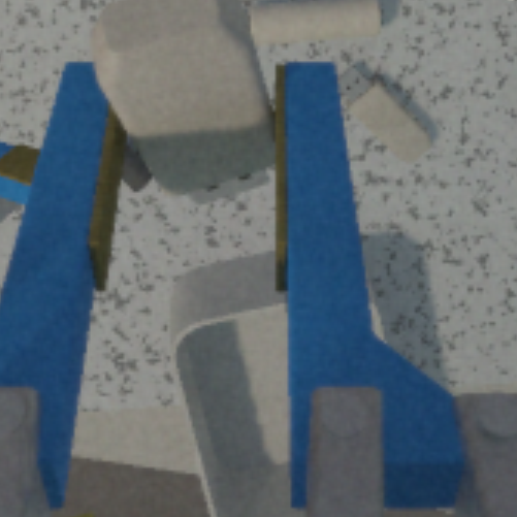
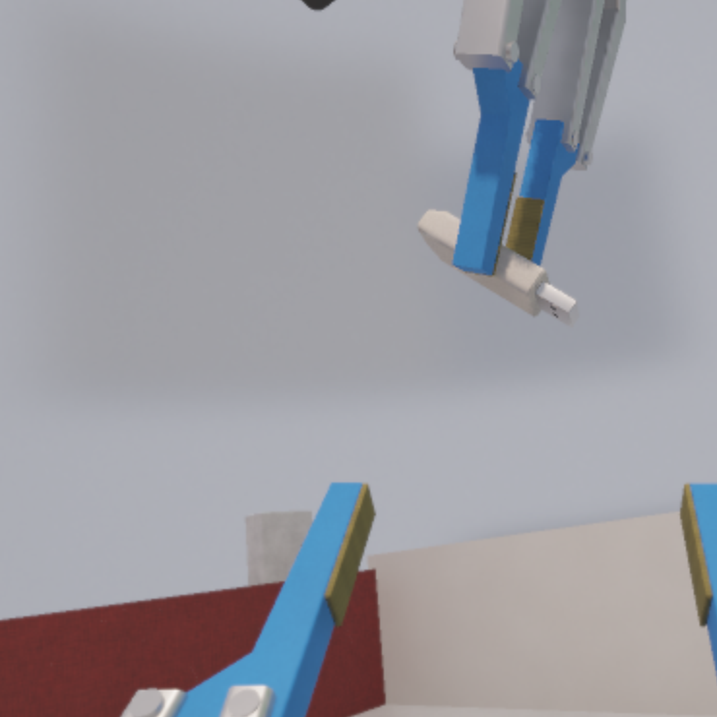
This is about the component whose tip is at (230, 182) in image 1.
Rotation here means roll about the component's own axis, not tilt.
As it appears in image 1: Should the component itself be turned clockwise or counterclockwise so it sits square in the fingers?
clockwise
